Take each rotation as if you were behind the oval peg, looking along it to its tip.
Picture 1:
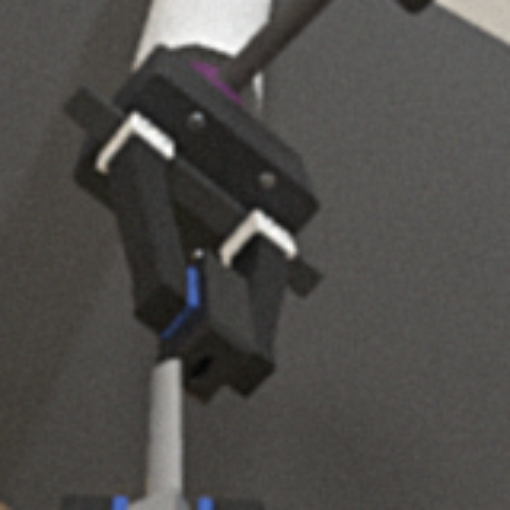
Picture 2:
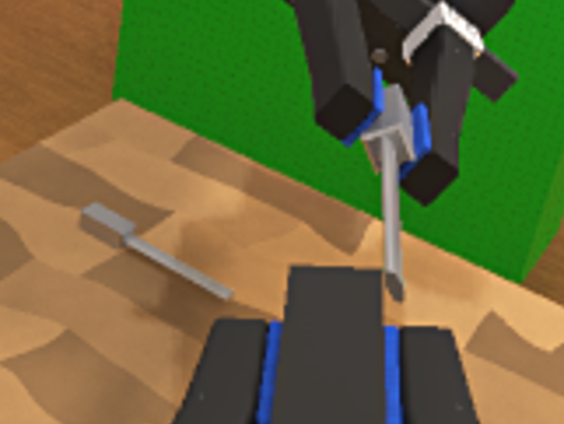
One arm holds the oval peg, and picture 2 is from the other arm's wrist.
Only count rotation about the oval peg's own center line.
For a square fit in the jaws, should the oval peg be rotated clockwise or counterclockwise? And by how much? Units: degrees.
Clockwise, 28.8°
